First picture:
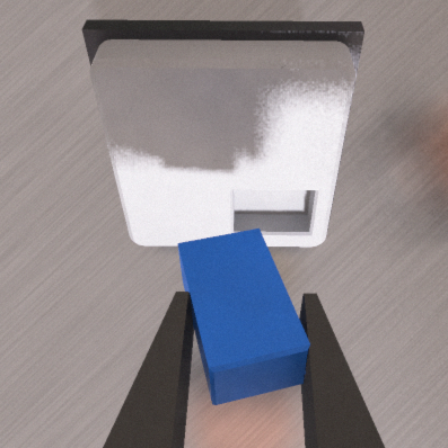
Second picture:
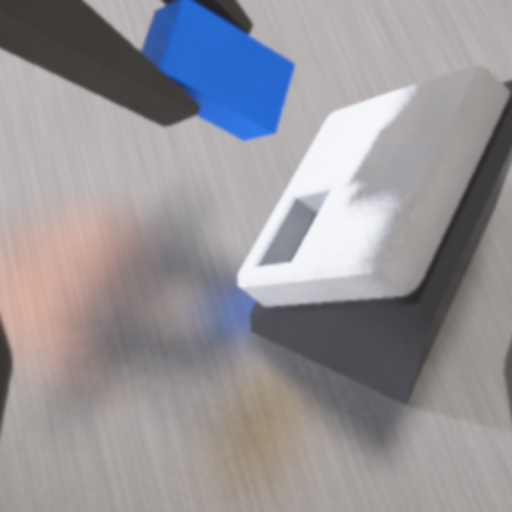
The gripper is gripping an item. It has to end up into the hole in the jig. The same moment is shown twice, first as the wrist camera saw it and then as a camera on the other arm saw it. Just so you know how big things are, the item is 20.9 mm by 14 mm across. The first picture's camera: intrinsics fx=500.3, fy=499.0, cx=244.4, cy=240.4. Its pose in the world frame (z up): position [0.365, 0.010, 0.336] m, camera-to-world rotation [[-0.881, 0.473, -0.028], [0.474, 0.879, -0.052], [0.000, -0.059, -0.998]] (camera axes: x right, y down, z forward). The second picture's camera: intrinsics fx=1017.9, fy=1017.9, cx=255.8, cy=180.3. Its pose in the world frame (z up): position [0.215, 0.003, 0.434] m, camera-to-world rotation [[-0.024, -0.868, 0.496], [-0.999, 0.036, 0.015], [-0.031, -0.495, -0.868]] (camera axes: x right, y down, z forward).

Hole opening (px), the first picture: x=272, y=213
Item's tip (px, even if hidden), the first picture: x=219, y=253
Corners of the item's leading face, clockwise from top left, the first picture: x=180, y=242, x=255, y=229, x=255, y=263, x=184, y=277
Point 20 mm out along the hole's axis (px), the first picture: x=275, y=260
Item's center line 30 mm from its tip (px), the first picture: x=250, y=346
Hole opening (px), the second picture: x=292, y=226
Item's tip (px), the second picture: x=271, y=103
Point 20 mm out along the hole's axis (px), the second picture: x=242, y=183
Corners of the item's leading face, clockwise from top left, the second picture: x=266, y=76, x=294, y=67, x=276, y=132, x=248, y=139
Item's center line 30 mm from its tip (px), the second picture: x=182, y=52
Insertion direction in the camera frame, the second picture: [0.71, 0.61, 0.35]
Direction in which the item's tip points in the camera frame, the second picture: [0.76, 0.39, 0.52]
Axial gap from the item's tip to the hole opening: 32 mm
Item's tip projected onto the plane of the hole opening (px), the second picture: x=350, y=175
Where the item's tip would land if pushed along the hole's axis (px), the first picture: x=223, y=174

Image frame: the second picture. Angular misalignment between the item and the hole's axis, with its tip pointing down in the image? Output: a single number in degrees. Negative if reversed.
-11

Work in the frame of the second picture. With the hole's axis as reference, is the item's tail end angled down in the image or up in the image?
Down

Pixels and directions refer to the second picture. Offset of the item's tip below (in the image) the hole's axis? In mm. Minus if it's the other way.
-22

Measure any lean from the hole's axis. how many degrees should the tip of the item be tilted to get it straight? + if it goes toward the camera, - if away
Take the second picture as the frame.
+12°

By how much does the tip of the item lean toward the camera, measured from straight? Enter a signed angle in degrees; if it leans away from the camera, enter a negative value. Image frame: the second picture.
-12°

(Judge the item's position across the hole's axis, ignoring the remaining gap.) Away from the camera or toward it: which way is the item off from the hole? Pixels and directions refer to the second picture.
toward

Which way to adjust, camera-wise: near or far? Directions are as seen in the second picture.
Far.
